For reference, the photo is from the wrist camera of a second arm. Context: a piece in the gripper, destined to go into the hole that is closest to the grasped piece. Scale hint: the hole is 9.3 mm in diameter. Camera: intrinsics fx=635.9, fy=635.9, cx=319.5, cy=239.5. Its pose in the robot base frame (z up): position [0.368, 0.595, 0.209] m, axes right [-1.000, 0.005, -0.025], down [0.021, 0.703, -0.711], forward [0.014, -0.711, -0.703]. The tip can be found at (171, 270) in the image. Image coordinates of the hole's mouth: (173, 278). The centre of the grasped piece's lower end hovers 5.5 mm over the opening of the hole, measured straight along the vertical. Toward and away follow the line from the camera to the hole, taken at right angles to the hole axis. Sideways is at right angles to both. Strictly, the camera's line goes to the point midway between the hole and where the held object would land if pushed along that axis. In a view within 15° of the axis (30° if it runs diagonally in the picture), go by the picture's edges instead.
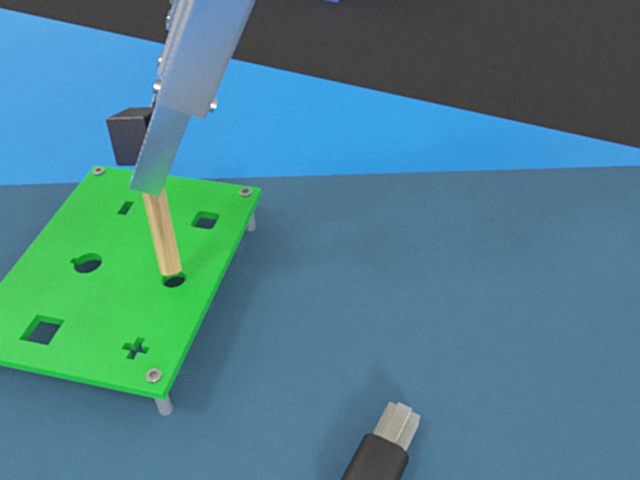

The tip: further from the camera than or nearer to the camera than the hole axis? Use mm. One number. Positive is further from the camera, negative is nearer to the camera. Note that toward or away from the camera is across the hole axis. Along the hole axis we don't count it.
-1.0
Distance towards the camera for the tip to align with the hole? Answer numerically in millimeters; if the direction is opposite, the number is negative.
-1.0
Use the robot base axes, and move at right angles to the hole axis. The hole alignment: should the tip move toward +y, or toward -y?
-y
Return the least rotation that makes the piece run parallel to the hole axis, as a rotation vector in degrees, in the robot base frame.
[-20, -4, 0]
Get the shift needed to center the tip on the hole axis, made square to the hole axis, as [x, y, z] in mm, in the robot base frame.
[0.2, -0.9, 0.0]
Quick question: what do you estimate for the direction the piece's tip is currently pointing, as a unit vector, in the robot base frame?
[-0.08, 0.34, -0.94]
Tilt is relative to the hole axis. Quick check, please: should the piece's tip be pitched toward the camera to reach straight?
No
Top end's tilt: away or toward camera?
away
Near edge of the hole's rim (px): (176, 286)
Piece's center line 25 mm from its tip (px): (157, 211)
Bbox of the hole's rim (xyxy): [161, 269, 185, 286]
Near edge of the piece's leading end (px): (172, 274)
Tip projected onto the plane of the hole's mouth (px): (173, 279)
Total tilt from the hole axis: 21°
